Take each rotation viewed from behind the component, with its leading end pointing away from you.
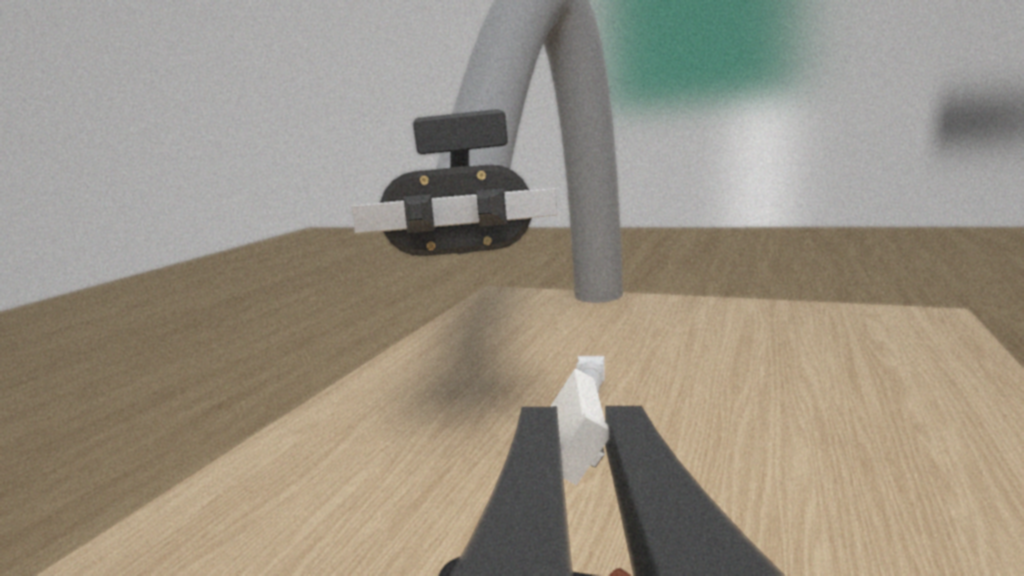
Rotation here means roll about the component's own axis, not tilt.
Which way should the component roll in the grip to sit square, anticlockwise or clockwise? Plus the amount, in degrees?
Anticlockwise, 32 degrees
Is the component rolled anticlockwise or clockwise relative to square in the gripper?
Clockwise
